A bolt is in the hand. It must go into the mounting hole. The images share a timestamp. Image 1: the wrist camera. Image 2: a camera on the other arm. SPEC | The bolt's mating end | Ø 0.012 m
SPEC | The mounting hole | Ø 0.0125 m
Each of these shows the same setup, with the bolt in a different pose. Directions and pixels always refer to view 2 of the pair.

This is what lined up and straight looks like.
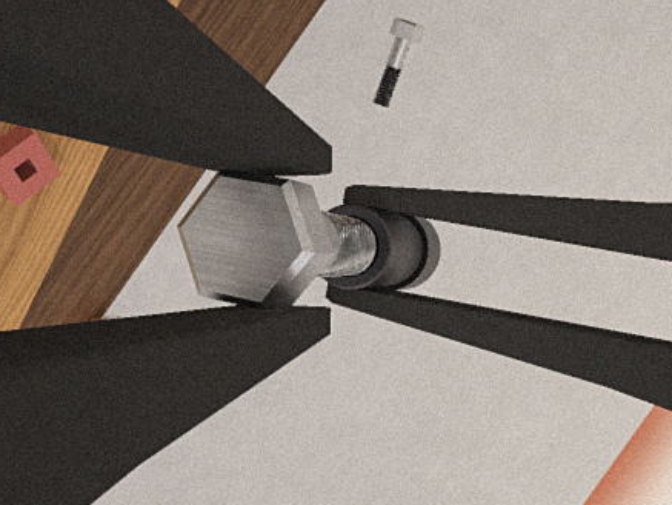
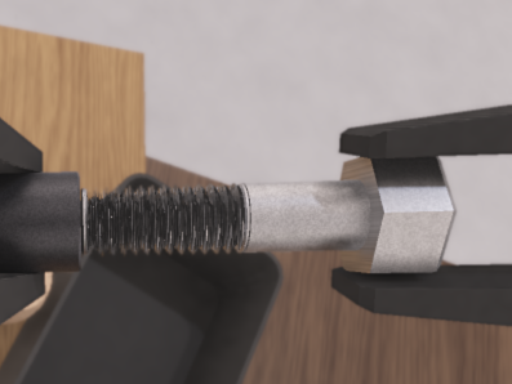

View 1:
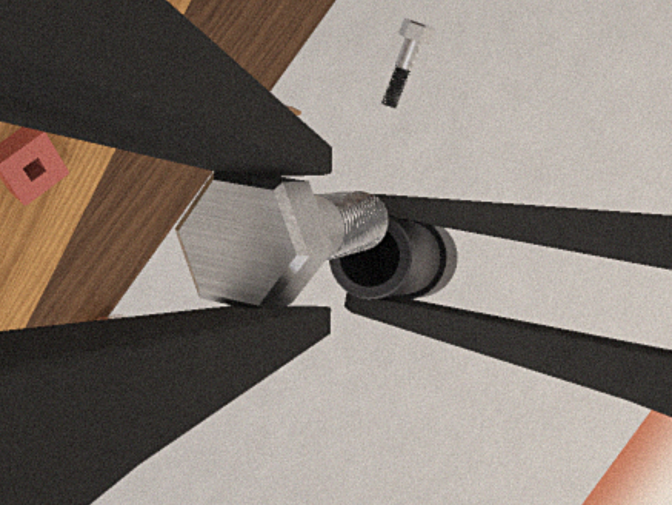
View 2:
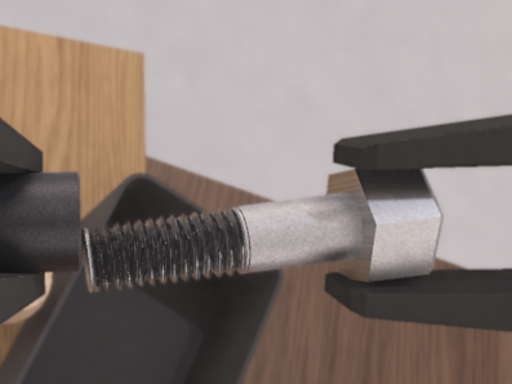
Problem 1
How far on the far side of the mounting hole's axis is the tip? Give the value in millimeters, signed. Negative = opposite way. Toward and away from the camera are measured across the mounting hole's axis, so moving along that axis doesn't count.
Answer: 2.9

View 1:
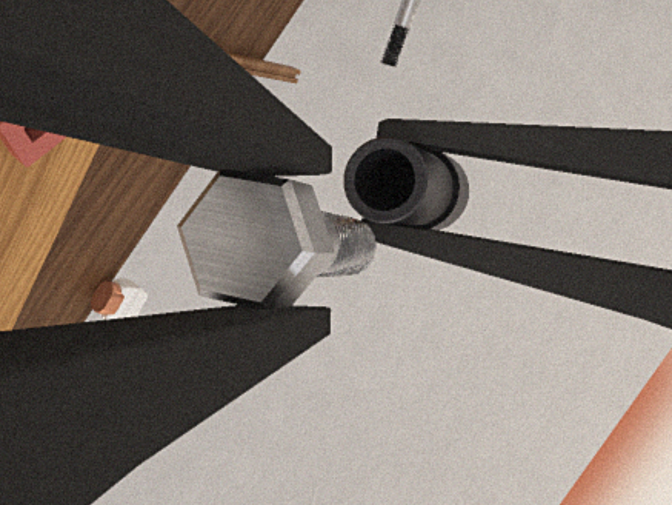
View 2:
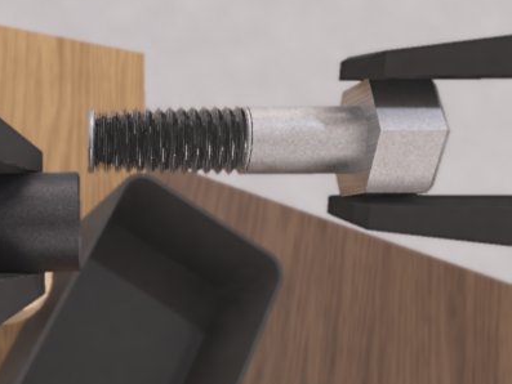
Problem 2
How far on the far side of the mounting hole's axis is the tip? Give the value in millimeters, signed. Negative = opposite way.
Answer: 5.6

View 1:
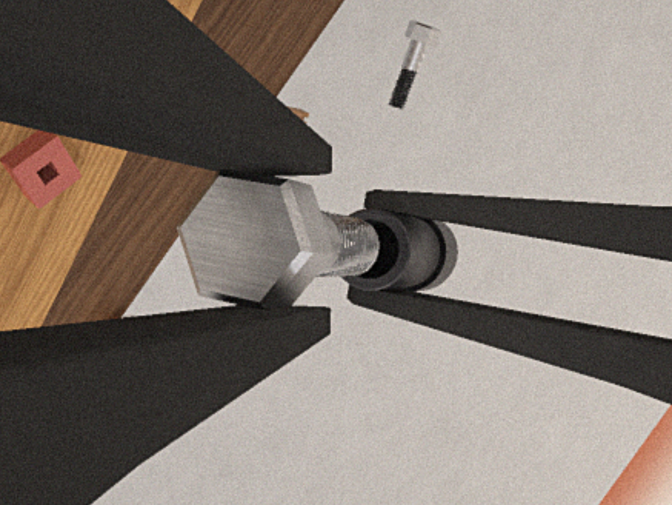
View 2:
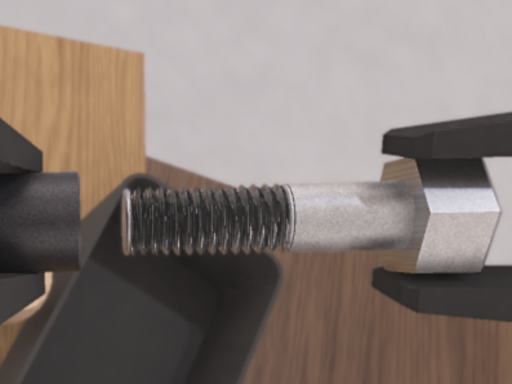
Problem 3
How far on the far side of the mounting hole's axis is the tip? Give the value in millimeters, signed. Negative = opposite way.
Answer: 1.7
